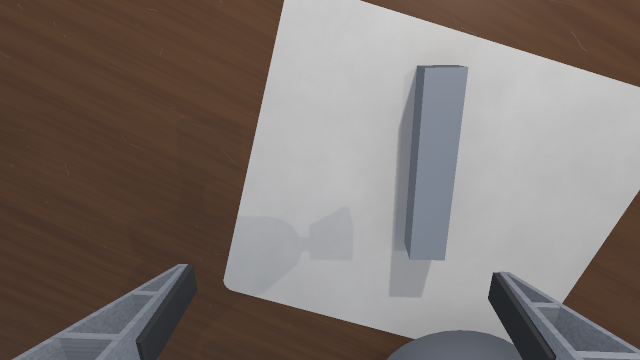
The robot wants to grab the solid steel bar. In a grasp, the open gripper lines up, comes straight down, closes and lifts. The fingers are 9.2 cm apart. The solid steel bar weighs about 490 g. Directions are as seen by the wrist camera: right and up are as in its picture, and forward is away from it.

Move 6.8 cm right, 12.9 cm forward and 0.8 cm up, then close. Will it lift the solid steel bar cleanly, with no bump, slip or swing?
Yes.

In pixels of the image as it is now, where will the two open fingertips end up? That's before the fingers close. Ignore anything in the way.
[361, 213] and [498, 215]

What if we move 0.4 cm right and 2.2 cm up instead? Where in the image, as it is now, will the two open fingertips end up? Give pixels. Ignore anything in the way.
[209, 207] and [504, 211]

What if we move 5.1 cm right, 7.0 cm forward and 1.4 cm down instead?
[341, 266] and [523, 270]

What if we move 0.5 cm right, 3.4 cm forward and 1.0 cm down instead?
[235, 277] and [460, 283]

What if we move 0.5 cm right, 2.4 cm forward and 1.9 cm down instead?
[231, 308] and [472, 316]
